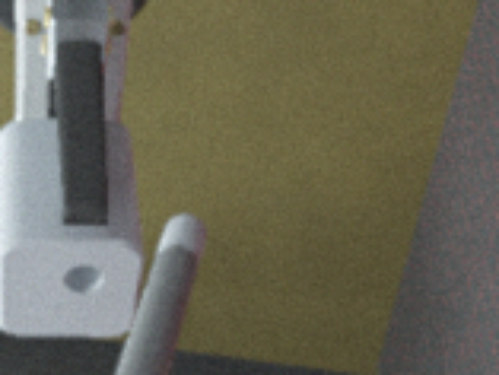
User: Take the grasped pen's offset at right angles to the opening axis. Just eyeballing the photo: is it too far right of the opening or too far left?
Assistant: It's too far right.

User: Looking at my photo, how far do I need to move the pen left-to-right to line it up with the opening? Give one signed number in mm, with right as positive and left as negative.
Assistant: -22.9 mm

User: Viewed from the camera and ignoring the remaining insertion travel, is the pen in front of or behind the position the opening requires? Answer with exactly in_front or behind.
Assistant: in_front

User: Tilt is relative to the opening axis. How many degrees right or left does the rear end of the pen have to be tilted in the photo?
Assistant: 14° right.

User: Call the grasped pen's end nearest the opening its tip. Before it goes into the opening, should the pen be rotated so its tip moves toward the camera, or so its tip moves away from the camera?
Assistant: It should be rotated so its tip moves toward the camera.

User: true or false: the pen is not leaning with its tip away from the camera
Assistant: false

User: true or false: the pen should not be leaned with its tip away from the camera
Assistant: true
